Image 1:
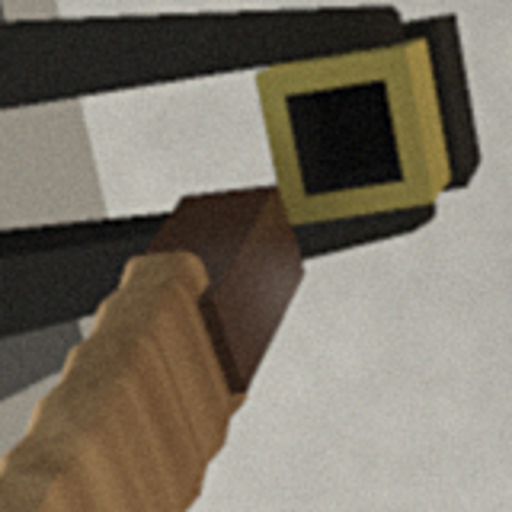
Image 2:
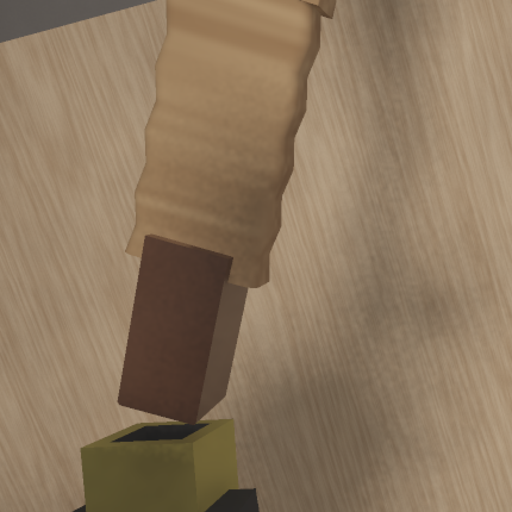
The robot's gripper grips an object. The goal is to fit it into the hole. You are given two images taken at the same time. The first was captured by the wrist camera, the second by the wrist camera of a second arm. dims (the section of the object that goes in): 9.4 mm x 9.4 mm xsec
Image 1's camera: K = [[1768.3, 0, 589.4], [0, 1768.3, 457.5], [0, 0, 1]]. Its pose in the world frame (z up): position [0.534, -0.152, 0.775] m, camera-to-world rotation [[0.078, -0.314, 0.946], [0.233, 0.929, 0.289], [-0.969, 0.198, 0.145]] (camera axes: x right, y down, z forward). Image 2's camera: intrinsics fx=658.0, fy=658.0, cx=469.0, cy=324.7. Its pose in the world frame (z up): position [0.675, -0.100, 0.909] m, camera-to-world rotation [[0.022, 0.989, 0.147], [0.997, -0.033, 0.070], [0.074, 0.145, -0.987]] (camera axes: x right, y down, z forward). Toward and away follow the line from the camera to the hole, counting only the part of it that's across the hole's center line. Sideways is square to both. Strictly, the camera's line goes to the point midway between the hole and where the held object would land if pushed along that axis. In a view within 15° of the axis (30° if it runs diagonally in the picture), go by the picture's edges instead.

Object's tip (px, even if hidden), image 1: (246, 231)
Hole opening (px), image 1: (344, 138)
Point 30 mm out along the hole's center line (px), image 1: (291, 178)
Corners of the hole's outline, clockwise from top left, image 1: (283, 95), (385, 78), (404, 181), (304, 197)
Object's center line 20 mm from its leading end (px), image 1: (181, 346)
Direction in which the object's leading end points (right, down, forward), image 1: [0.12, -0.59, 0.80]
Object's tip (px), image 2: (174, 402)
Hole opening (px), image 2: (162, 432)
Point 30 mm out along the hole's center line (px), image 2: (145, 217)
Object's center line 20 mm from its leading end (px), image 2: (203, 249)
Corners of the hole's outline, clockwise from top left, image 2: (108, 442), (145, 425), (211, 422), (182, 439)
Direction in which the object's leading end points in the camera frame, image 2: [-0.28, 0.93, 0.23]
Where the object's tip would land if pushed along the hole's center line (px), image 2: (177, 448)
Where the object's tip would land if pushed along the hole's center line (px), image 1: (257, 222)
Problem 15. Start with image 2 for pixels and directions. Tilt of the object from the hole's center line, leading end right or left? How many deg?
13° left
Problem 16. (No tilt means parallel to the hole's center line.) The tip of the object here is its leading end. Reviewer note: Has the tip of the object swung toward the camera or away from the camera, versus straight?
The tip has swung 17° away from the camera.
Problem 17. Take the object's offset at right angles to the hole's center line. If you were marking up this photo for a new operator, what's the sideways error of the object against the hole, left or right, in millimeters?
Right, 1.6 mm
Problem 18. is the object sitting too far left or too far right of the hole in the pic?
too far right
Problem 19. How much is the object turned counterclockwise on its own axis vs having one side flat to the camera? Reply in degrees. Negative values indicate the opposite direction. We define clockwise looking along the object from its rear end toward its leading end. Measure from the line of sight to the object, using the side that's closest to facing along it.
-21
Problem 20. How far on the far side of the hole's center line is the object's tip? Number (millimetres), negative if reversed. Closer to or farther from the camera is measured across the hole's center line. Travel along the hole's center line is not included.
-11.8
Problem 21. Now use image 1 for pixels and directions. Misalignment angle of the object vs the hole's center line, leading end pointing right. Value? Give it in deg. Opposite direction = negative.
6
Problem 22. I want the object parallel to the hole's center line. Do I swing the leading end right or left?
Left
